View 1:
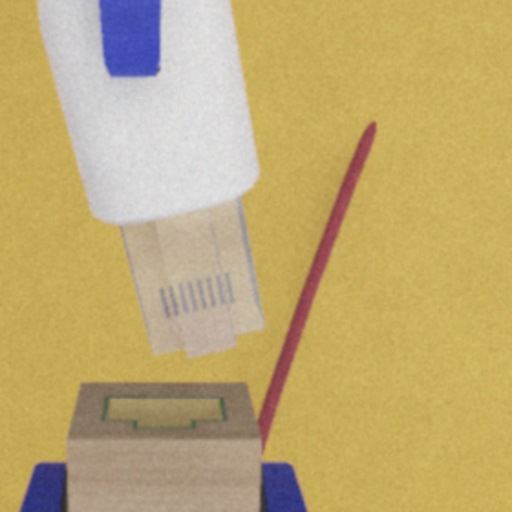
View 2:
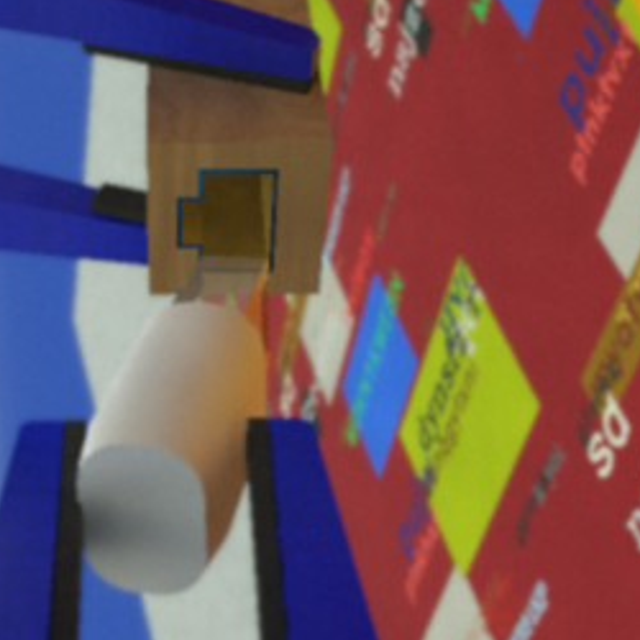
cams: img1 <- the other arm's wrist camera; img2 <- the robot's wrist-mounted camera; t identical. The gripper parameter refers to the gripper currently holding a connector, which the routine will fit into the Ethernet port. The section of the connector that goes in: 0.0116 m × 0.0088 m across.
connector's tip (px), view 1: (205, 328)
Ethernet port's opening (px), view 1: (164, 408)
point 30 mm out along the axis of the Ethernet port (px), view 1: (164, 114)
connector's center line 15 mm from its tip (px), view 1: (174, 192)
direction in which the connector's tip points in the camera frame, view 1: [0.20, 0.81, 0.56]
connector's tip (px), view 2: (236, 308)
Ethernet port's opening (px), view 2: (237, 222)
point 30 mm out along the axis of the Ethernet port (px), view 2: (251, 423)
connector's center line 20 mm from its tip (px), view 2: (193, 406)
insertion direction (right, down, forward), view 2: [-0.04, -0.68, 0.73]
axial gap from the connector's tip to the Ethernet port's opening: 8.9 mm
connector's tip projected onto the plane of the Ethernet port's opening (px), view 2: (232, 255)
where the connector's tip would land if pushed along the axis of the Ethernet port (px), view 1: (204, 409)
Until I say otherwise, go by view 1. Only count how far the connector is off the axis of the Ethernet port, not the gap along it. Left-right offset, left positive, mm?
-4.3 mm
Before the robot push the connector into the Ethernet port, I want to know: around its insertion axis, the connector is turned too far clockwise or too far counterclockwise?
Too far counterclockwise
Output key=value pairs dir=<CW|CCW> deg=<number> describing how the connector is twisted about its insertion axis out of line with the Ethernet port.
dir=CCW deg=4.1
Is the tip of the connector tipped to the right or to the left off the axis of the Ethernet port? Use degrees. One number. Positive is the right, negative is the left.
12.2
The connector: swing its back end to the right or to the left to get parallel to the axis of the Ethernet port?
right
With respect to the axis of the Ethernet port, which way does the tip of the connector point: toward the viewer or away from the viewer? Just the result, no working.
away
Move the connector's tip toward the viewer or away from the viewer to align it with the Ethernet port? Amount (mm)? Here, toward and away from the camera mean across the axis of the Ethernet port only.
away, 0.2 mm
